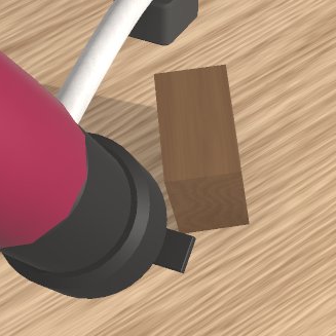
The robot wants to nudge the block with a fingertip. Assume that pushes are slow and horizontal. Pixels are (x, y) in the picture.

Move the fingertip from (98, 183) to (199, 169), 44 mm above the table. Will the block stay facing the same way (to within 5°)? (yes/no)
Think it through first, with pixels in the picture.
In the picture, it goes mostly right.
The center of mass is at (202, 150). Projected to the push's height, it's at (201, 144).
The push's line passes below the center of mass.
Pushing right, below the center of mass, turns it counterclockwise.
Answer: no
